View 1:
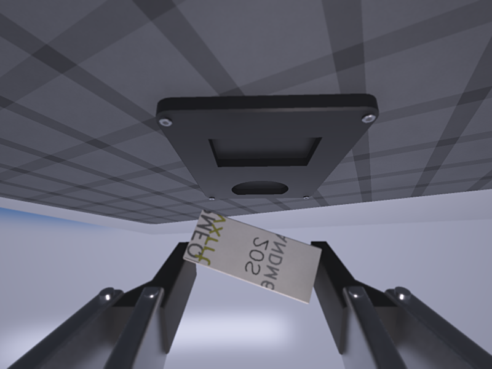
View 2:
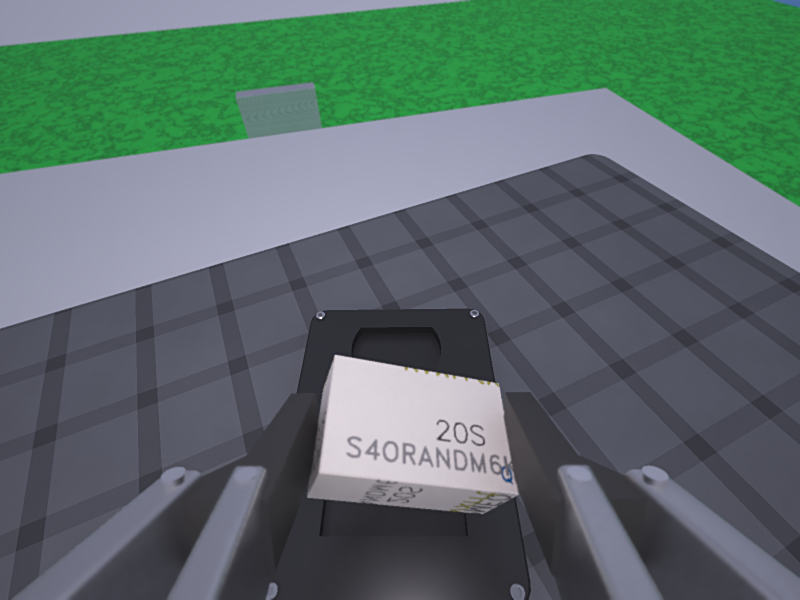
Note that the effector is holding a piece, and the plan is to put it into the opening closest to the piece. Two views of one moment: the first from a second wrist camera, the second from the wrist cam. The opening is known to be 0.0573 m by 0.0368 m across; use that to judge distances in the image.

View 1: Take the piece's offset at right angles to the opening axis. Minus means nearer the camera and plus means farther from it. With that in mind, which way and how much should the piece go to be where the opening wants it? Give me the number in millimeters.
+3 mm
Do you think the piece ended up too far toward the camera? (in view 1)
Yes
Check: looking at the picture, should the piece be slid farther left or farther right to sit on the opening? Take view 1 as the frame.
Farther right
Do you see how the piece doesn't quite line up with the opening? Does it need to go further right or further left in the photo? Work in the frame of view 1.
It needs to go further right.
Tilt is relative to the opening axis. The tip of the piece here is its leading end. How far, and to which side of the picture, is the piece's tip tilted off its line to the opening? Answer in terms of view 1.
19° to the right
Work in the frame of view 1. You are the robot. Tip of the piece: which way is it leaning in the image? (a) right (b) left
a
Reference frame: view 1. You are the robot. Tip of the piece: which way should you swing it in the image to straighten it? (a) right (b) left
b
